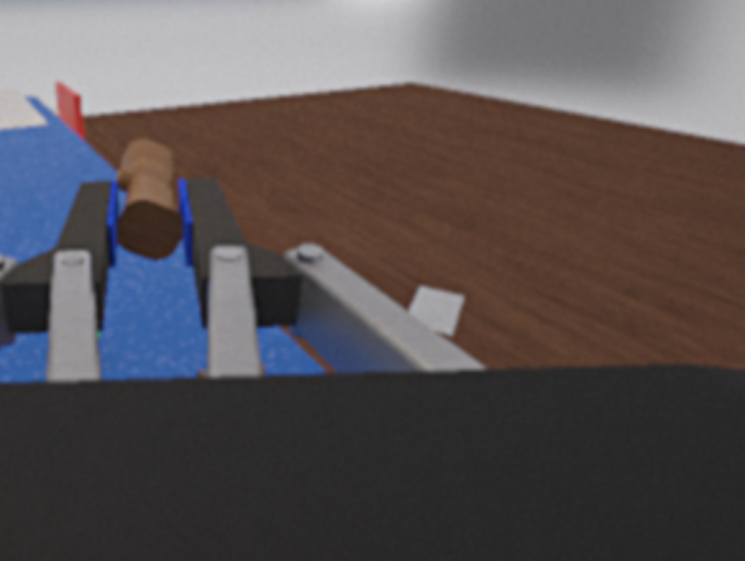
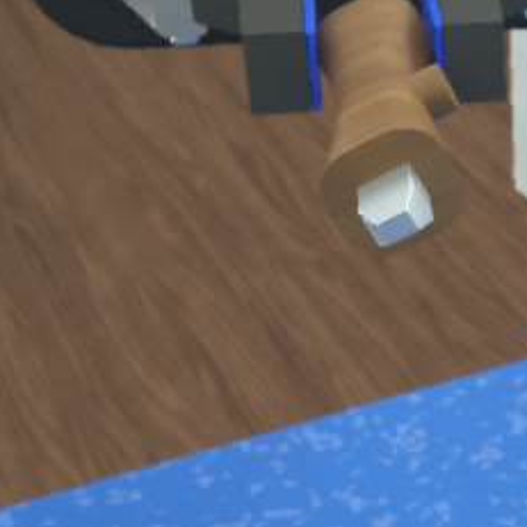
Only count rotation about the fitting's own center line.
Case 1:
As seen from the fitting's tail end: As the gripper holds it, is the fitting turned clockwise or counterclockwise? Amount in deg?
25° clockwise
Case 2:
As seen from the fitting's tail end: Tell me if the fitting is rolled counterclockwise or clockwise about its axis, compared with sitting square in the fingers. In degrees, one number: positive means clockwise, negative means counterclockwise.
25
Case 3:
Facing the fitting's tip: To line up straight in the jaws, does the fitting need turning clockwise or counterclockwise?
clockwise
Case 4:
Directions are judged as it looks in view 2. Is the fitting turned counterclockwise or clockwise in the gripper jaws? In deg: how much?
25° counterclockwise
